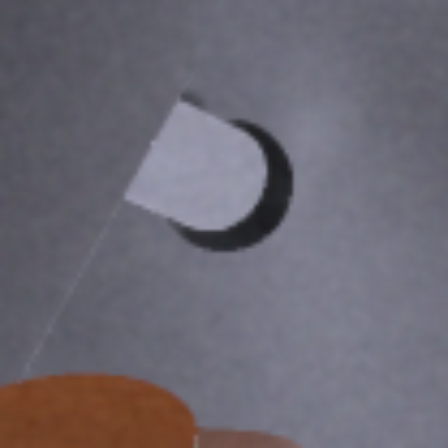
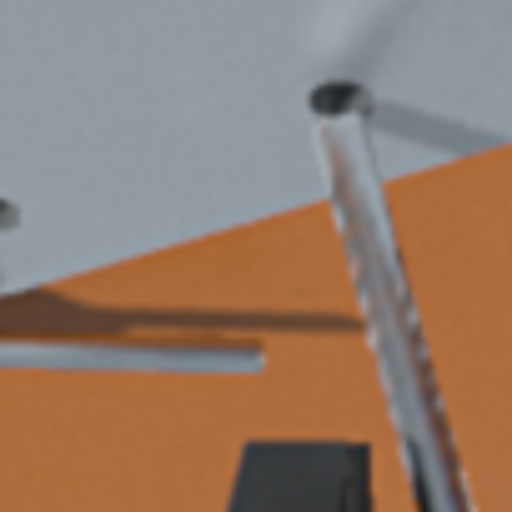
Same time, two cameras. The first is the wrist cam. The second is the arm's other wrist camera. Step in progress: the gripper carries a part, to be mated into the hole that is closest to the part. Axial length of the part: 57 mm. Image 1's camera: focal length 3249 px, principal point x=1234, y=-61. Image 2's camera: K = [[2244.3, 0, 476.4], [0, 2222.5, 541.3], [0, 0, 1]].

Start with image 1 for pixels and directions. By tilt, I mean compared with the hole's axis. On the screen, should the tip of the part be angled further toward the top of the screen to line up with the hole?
Yes
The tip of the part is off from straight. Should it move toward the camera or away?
away
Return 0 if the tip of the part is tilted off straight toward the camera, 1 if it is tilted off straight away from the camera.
0
